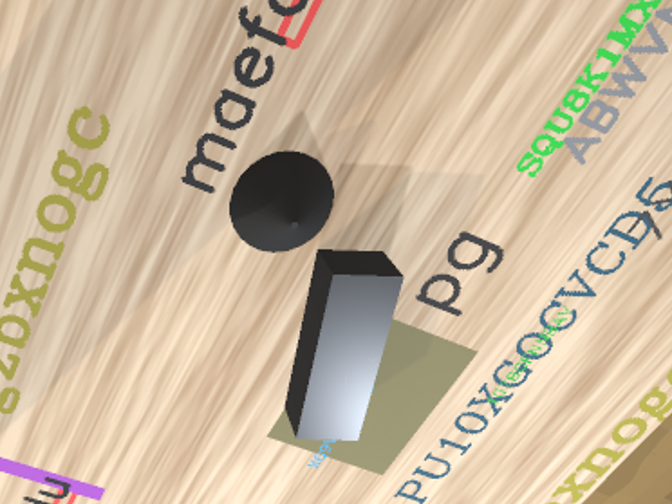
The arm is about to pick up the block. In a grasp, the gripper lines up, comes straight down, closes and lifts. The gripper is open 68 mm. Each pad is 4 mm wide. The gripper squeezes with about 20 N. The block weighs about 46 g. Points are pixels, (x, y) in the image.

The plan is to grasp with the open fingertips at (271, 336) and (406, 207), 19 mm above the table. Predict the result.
It slips out as the fingers close.
